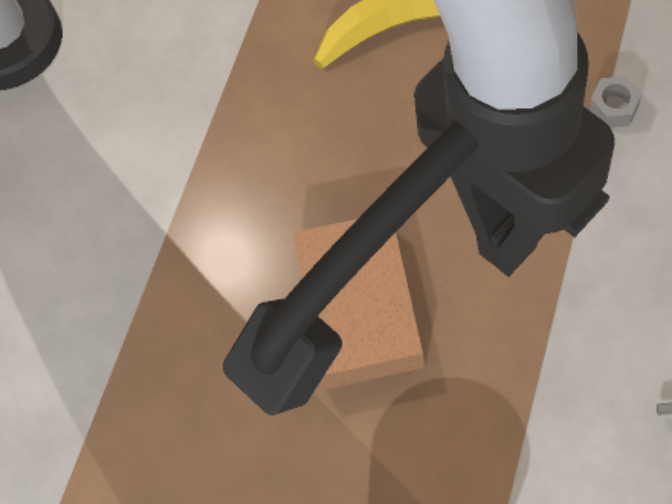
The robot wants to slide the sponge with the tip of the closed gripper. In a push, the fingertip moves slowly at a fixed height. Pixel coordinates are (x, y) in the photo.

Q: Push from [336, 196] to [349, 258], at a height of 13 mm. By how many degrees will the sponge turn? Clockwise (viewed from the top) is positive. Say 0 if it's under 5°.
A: 0
